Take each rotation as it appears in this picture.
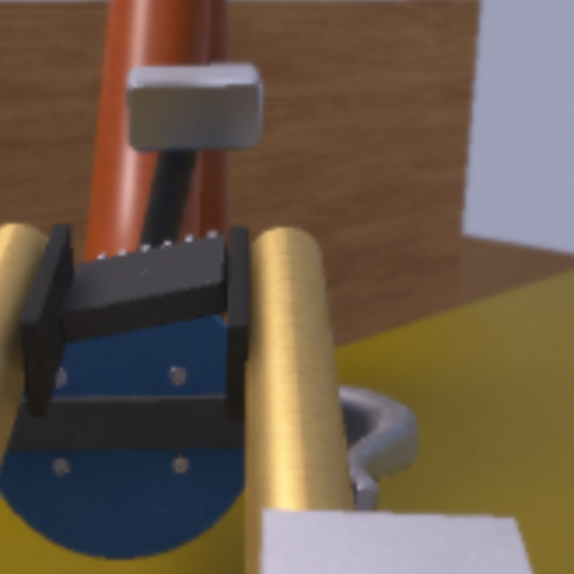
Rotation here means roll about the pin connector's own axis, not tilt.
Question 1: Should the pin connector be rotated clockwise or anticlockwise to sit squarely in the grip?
clockwise
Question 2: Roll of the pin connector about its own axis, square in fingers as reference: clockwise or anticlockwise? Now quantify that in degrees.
13° anticlockwise
